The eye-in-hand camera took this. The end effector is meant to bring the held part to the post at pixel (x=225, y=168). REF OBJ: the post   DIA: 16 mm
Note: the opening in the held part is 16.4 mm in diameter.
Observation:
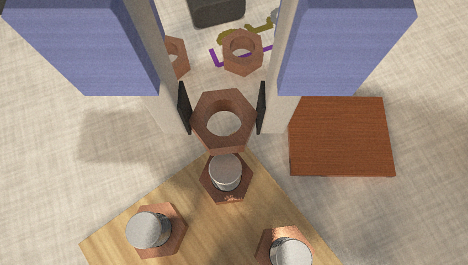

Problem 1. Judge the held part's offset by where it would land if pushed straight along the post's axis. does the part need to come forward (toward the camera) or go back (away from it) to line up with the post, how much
forward, 18 mm
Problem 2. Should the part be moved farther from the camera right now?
No
